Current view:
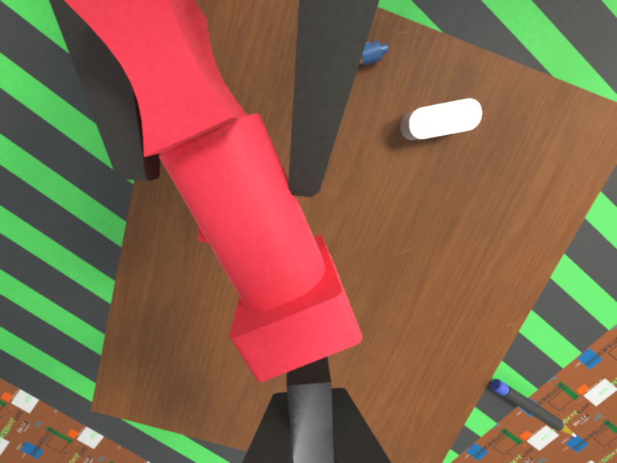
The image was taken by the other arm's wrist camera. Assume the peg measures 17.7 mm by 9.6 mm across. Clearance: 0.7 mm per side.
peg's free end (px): (307, 354)
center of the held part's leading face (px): (304, 315)
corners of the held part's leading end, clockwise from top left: (264, 297), (336, 268), (364, 342), (256, 385)
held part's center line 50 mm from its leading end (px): (179, 66)
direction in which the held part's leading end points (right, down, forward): [0.38, 0.86, 0.33]
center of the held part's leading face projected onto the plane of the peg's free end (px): (307, 369)
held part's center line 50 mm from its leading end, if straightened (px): (286, 41)
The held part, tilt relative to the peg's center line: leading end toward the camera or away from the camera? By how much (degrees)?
away, 1°
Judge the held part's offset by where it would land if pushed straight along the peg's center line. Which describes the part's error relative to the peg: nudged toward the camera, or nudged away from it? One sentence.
It's nudged toward the camera.
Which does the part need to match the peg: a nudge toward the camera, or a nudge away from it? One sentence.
It needs a nudge away from the camera.
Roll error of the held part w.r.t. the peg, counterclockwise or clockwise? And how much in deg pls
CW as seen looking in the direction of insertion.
counterclockwise, 2°
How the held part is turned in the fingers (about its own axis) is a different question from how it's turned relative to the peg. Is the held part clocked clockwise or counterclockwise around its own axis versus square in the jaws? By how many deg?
counterclockwise, 8°
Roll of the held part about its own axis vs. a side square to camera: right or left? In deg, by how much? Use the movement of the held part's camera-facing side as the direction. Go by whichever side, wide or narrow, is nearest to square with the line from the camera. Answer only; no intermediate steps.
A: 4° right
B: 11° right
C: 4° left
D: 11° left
D
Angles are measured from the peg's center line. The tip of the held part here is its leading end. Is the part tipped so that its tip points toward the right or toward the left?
Its tip points toward the right.
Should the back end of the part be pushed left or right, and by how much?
Right, 20°
